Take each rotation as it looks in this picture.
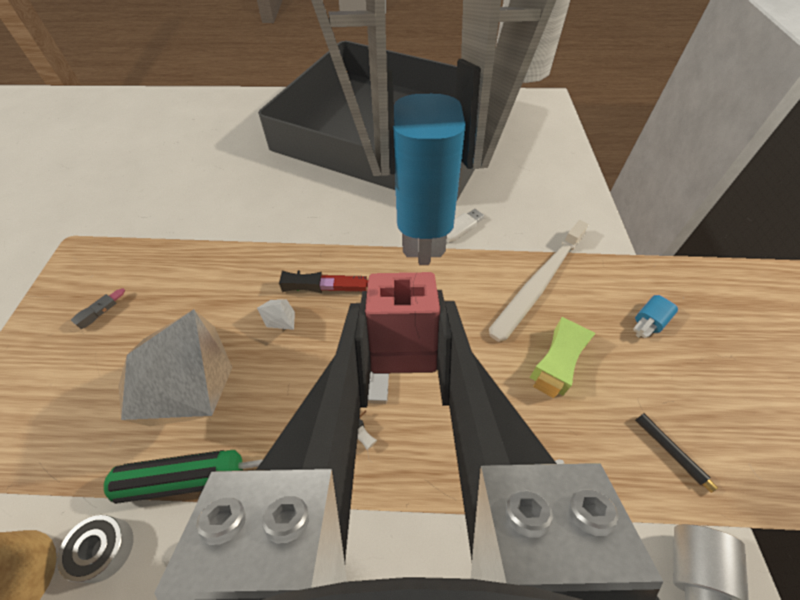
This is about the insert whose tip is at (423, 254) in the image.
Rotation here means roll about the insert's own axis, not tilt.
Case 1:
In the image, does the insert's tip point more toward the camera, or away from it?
Away
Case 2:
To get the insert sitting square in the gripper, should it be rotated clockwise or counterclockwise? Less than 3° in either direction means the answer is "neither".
Counterclockwise
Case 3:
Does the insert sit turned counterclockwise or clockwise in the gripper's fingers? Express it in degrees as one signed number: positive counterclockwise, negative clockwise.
-9
